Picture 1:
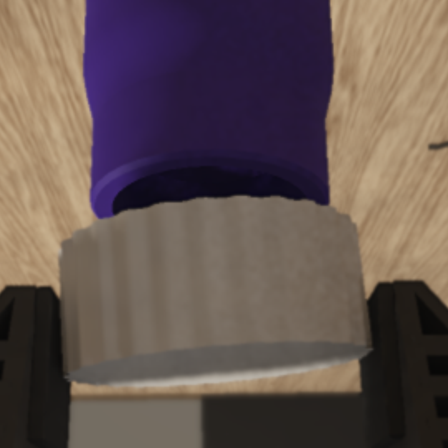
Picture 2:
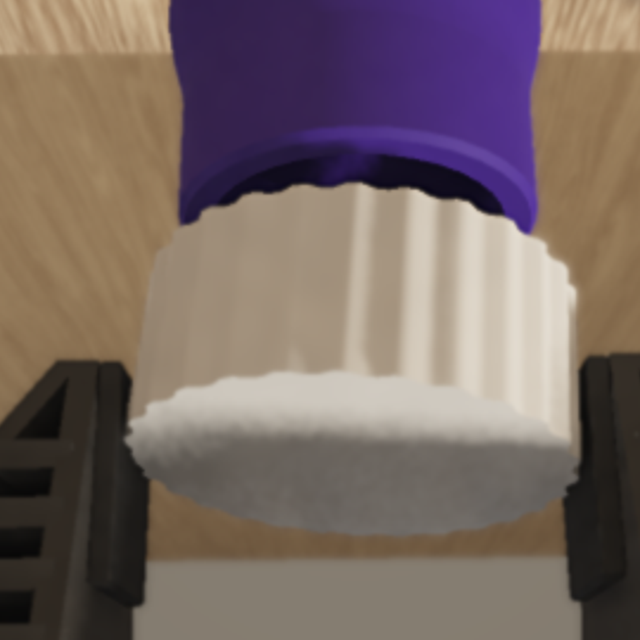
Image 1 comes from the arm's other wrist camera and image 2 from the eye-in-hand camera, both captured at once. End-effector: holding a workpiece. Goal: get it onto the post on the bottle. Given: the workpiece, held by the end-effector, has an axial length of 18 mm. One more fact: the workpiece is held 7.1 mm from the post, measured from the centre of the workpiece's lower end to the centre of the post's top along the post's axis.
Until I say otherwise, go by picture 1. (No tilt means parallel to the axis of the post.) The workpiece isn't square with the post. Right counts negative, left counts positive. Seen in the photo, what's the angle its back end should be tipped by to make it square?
4.3°
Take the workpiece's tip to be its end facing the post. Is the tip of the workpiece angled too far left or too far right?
Too far left
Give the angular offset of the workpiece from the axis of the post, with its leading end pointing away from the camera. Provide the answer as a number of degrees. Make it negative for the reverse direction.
-5.6
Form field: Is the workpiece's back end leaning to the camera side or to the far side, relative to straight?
The back end leans 5.6° to the far side.
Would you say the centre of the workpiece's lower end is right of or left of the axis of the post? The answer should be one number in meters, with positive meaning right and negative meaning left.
-0.0004
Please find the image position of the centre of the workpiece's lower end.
[208, 247]
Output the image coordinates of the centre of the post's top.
[210, 211]
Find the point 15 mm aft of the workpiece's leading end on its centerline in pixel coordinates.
[217, 348]
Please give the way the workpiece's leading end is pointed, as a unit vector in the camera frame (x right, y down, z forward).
[-0.09, -0.98, 0.20]
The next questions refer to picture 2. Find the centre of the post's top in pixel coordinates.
[358, 230]
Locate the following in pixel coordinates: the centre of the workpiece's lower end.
[362, 306]
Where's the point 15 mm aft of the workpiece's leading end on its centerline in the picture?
[353, 442]
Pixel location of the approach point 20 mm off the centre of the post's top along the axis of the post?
[360, 417]
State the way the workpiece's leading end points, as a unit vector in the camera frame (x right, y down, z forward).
[0.06, -0.91, 0.42]
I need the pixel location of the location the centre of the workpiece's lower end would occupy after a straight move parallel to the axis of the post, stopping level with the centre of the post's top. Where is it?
[361, 244]
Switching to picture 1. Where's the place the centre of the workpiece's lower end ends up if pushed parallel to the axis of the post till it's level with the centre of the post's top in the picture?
[207, 202]
